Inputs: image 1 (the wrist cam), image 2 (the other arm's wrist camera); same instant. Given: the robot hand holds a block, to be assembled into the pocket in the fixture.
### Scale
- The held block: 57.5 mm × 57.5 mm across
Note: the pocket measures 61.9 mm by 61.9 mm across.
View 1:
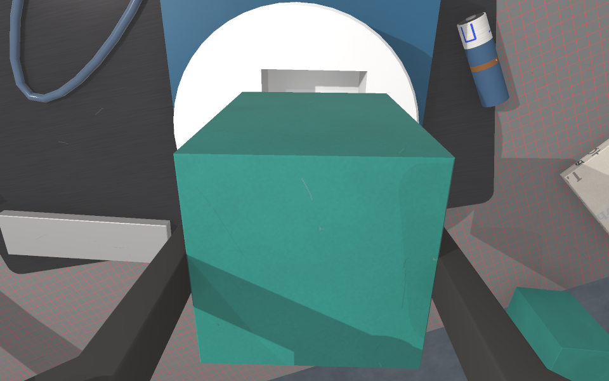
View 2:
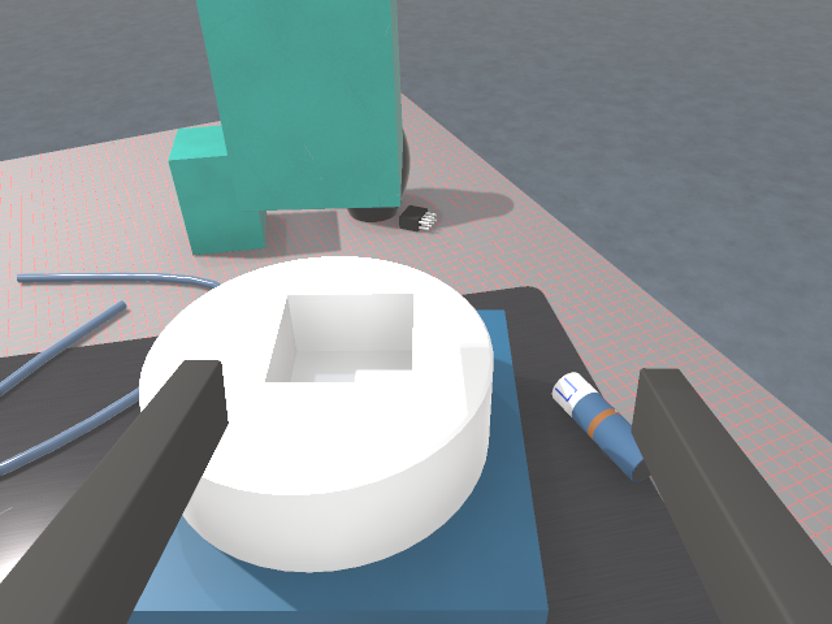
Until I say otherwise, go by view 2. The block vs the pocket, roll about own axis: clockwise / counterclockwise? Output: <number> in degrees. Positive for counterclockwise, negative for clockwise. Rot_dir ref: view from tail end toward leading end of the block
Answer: +1
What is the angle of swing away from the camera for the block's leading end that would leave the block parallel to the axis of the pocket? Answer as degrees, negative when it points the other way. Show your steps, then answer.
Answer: Leading end at [327, 174]
50 mm back along its center line: [312, 41]
If it were straight, that would be at [313, 42]
The difference has a component of 1.2 px away from the camera
At about 0.88 px/mm, that's 1.2 / 0.88 = 1.4 mm
Its tail end leans asin(1.4 / 50) = 2° that way, so its leading end points towards the camera
Answer: +2
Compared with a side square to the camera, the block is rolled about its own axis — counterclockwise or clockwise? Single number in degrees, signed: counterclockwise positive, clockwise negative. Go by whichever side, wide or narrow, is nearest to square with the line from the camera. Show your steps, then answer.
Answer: Across its leading end, its midline runs from [254, 176] to [401, 172]
Square to the camera, that would run from [253, 181] to [401, 167]
So it's rolled about 9° clockwise
Answer: -9
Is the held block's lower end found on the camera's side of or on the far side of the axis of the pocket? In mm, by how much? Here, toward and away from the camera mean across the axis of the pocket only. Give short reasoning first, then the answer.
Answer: View 2: leading end at [327, 174], pocket at [344, 334]
View 1: leading end at [313, 160], pocket at [312, 122]
Let g be the gap along the axis, d the offset away from view 2's camera, and s the offset to the right in view 2
s ≈ 0.5 mm
In view 2 it looks 62.7 mm out along the axis: 0.77 g + 0.63 d = 62.7
In view 1 it looks 16.2 mm out along the axis: 0.25 g - 0.96 d - 0.13 s = 16.2
Solving: g = 78.6 mm, d = 3.5 mm
Answer: far side, 3.5 mm
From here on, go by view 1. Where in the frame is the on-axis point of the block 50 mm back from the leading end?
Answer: [312, 212]
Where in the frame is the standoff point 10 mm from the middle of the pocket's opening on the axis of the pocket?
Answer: [312, 126]
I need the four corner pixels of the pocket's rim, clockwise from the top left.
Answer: [261, 69], [367, 71], [359, 170], [263, 168]
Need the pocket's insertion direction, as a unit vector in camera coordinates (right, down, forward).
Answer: [0.02, -0.41, 0.91]
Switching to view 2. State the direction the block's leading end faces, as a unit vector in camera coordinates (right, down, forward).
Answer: [0.03, 0.81, 0.59]
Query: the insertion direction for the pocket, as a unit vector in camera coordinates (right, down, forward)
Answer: [0.02, 0.79, 0.61]
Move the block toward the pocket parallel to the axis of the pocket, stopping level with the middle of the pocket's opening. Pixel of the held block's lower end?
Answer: [345, 330]
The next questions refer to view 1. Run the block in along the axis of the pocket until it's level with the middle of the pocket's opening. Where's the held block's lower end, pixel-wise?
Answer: [312, 116]
